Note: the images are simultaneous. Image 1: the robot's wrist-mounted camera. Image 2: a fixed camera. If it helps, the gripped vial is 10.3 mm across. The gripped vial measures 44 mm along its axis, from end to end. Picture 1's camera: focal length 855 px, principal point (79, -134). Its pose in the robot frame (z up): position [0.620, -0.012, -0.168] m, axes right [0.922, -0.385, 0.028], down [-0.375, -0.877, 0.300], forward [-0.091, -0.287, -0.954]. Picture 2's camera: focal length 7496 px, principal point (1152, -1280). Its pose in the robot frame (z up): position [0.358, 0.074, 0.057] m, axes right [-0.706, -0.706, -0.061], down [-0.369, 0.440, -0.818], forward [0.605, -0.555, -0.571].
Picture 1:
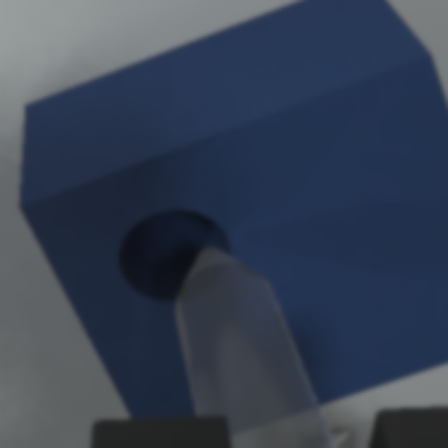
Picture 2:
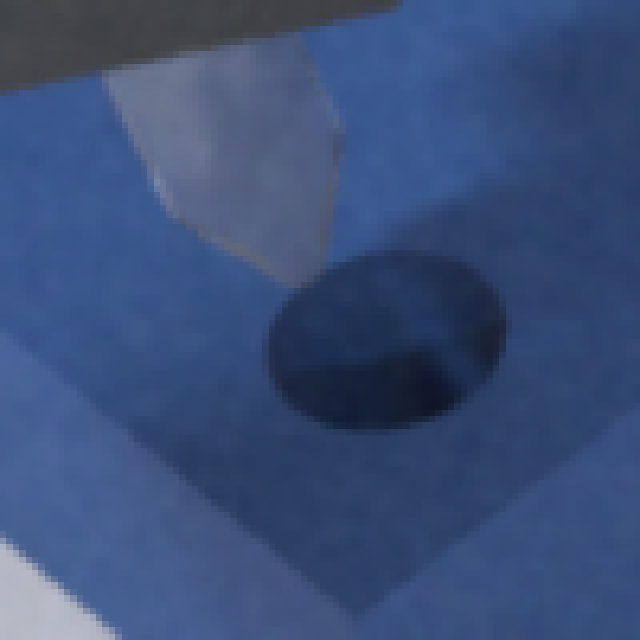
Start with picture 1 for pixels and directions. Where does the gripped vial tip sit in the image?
(210, 257)
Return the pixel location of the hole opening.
(174, 256)
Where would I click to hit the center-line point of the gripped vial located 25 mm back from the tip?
(261, 428)
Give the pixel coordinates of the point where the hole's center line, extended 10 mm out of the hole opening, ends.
(187, 325)
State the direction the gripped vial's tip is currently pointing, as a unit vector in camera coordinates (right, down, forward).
[-0.02, -0.12, 0.99]
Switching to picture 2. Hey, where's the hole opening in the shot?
(386, 339)
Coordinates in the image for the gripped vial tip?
(302, 268)
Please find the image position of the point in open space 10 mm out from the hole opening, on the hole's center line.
(364, 212)
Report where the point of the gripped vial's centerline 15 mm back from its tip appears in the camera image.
(219, 94)
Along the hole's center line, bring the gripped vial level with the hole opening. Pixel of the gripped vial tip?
(311, 317)
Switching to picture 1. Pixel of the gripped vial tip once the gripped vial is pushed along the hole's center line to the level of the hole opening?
(204, 233)
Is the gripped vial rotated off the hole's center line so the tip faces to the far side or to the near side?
far side
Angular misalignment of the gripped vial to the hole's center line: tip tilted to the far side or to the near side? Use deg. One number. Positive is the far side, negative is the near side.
10
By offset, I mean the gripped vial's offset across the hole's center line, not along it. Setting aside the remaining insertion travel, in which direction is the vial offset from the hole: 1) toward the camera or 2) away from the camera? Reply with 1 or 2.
1
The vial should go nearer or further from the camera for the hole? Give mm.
Further, 2.5 mm.
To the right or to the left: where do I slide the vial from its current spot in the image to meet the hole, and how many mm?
To the left, 4.0 mm
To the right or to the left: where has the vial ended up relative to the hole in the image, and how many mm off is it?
To the right, 4.0 mm
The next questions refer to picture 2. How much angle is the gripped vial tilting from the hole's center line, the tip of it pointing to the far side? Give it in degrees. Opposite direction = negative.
2
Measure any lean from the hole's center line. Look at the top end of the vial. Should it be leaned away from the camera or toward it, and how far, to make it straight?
Away from the camera, 2 degrees
